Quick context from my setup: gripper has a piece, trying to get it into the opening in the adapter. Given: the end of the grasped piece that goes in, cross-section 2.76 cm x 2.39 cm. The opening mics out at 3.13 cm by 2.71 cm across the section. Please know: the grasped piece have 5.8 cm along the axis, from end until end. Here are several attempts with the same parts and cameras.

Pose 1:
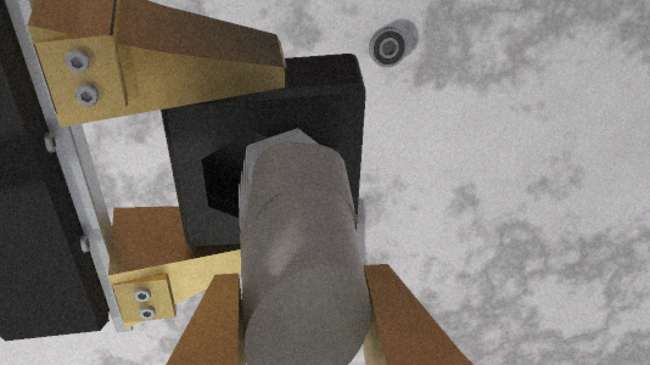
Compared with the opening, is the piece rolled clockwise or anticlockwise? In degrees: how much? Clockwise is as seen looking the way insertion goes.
13.9 deg clockwise

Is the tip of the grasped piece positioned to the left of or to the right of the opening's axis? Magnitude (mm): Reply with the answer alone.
8.7 mm right

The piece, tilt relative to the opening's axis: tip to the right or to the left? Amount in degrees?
0.9 deg left

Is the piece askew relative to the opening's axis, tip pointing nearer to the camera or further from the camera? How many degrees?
0.0 deg
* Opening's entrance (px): (254, 180)

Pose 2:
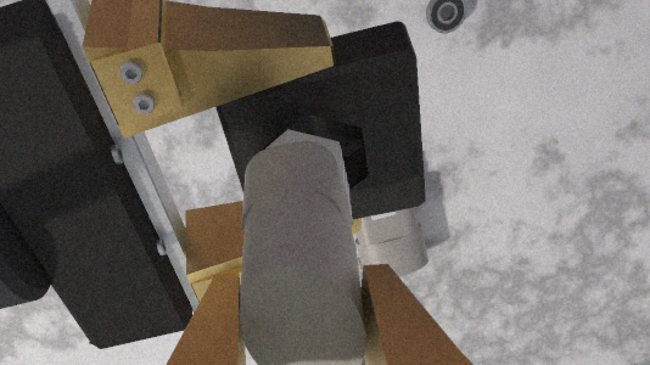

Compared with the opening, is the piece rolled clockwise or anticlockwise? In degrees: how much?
1.8 deg anticlockwise

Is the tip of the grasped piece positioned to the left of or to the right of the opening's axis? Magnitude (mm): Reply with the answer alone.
4.6 mm left

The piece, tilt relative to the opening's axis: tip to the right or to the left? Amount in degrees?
2.4 deg right

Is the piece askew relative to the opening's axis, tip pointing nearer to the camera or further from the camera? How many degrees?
0.5 deg further
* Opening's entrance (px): (315, 163)

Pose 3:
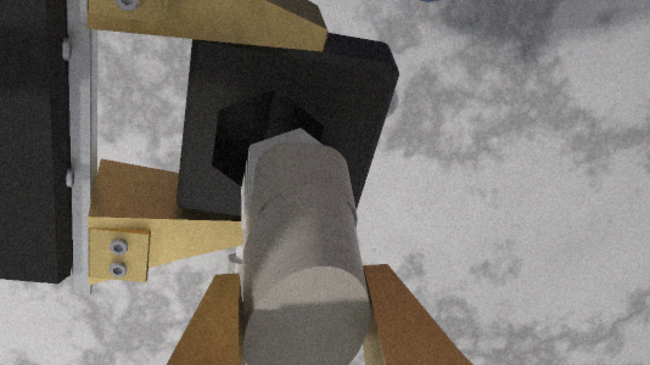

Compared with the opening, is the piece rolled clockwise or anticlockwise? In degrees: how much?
0.1 deg clockwise

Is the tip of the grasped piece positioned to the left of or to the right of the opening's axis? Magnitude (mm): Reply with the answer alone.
5.8 mm right

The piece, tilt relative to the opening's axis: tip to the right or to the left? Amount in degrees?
1.1 deg left

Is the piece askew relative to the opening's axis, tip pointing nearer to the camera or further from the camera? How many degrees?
6.6 deg nearer
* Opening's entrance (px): (266, 146)

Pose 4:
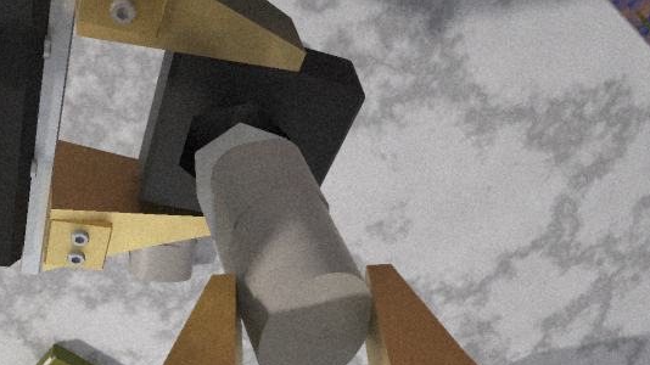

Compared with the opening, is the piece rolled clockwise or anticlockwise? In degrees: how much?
18.0 deg anticlockwise

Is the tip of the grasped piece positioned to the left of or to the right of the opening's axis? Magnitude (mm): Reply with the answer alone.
0.8 mm right

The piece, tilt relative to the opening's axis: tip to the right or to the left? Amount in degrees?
10.1 deg left

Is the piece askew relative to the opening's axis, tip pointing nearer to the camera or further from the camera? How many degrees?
4.2 deg nearer
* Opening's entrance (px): (234, 152)
